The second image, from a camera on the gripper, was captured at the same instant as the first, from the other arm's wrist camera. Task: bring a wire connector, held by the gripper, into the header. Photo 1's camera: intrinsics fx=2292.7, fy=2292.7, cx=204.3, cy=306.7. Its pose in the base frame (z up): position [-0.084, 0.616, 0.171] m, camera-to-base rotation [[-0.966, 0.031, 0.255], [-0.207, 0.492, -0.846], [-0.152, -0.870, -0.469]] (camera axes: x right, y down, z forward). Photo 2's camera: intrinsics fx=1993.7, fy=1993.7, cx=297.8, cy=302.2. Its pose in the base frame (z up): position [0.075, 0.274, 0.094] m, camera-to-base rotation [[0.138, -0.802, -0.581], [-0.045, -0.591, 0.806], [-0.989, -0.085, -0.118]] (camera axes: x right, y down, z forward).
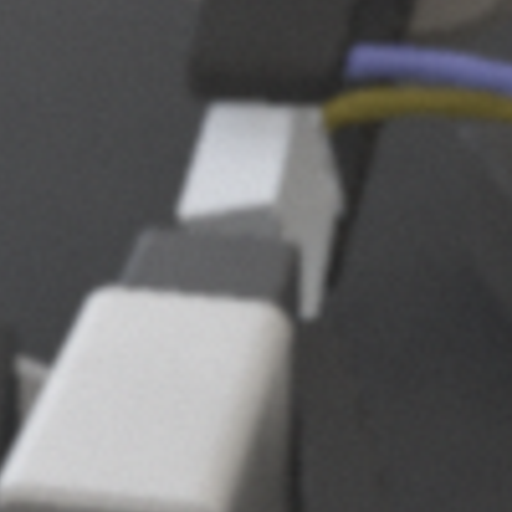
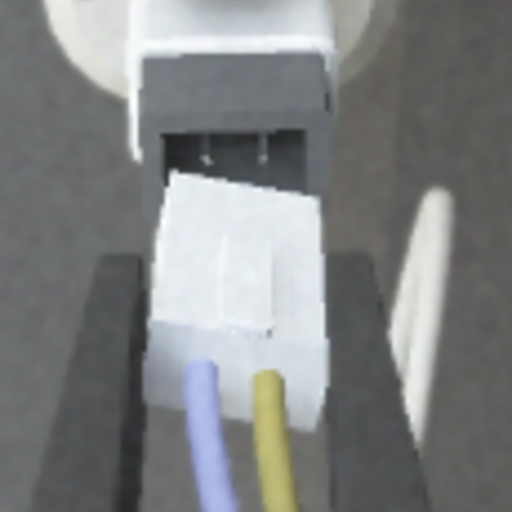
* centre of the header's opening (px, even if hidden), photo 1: (222, 337)
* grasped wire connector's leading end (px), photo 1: (245, 280)
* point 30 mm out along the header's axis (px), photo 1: (285, 178)
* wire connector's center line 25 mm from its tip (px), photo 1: (276, 151)
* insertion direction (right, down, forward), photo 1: [-0.21, 0.50, -0.84]
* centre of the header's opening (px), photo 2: (235, 166)
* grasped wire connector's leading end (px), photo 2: (236, 219)
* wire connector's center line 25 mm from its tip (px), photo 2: (235, 356)
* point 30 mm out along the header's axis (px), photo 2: (239, 339)
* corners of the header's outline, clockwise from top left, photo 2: (161, 133), (307, 129), (308, 199), (164, 203)
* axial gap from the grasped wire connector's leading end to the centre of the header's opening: 9.9 mm
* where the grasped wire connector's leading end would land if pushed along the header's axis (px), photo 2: (235, 167)
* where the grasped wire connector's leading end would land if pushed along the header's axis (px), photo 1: (223, 337)
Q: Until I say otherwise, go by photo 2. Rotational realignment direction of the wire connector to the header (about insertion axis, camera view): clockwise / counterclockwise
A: counterclockwise
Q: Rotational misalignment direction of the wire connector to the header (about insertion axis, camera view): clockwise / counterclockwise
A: clockwise
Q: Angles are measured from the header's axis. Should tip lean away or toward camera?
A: toward
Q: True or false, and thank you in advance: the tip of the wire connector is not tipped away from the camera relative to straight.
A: False
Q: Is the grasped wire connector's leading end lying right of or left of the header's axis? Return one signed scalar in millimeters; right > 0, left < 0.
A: 0.0
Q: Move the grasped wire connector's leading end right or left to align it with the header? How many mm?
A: 0.0 mm
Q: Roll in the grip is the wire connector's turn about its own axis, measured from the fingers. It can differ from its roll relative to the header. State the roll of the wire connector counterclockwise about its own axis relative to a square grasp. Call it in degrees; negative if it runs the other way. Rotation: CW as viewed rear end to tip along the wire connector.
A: -13
